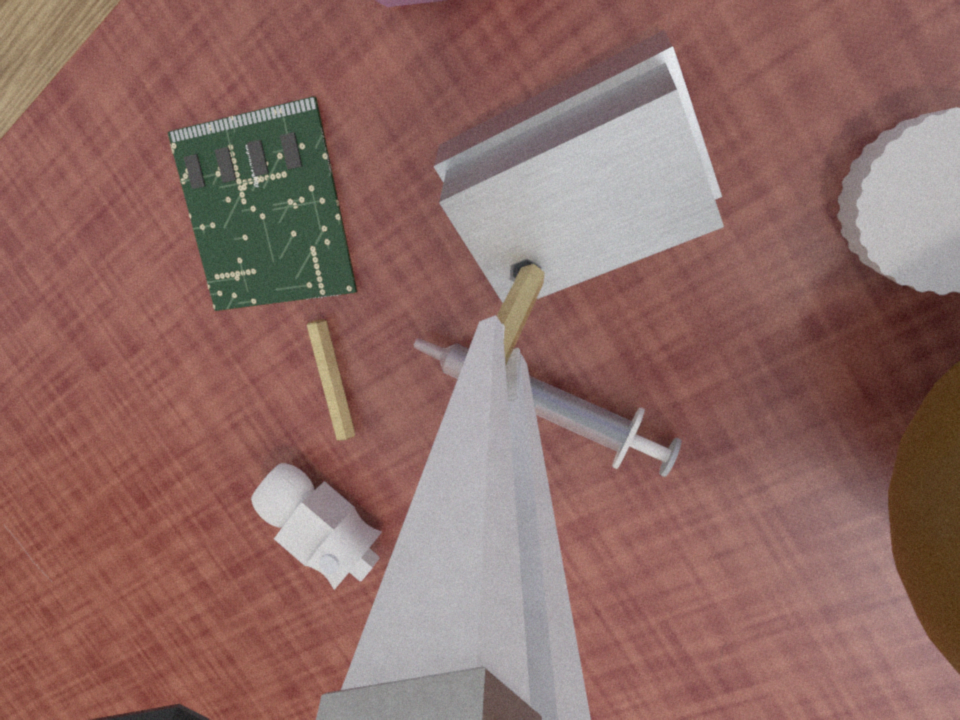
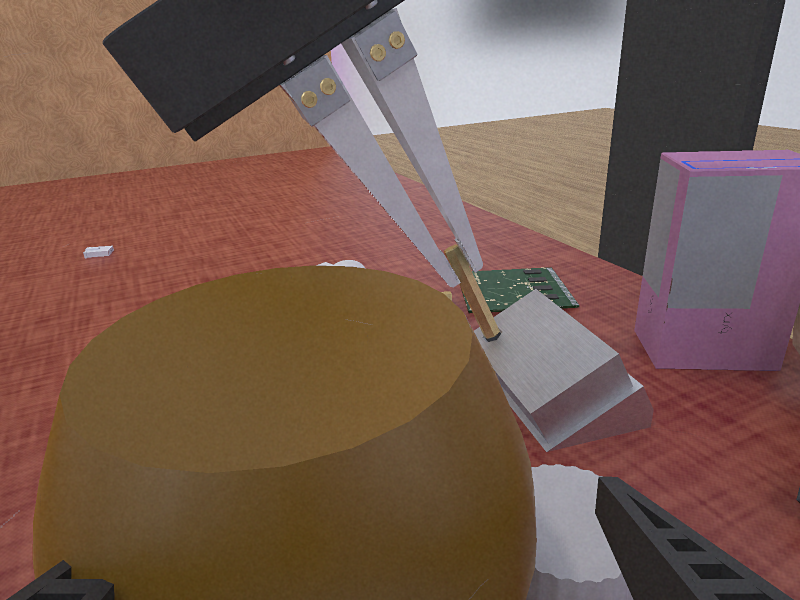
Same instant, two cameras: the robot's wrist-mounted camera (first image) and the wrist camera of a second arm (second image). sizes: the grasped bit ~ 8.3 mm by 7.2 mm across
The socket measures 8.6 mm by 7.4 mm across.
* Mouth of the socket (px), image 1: [525, 273]
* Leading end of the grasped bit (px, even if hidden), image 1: [533, 274]
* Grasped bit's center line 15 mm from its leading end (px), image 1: [518, 304]
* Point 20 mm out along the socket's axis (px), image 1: [524, 314]
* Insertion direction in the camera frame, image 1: [0.06, -0.67, 0.74]
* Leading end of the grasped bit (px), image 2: [492, 334]
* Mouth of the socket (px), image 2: [492, 334]
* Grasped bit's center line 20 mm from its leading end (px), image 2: [475, 298]
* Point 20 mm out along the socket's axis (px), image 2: [474, 304]
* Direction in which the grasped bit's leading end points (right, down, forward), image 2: [0.44, 0.86, 0.25]
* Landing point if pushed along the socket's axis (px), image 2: [493, 337]
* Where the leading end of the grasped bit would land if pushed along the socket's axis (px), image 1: [533, 271]

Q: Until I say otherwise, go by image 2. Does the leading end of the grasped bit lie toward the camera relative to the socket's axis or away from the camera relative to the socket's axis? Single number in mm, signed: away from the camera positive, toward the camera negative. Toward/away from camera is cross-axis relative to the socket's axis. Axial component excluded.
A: -2.5

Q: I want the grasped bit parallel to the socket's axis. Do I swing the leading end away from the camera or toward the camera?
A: Away

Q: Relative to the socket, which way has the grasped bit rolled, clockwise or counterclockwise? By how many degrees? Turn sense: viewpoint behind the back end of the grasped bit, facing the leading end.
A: 0 deg

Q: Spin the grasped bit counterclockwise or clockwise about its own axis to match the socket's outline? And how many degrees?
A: 0 deg

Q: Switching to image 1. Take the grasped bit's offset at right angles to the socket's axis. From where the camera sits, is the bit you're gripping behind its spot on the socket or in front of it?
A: In front

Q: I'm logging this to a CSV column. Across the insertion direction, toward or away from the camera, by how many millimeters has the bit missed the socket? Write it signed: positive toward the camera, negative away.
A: 0.8
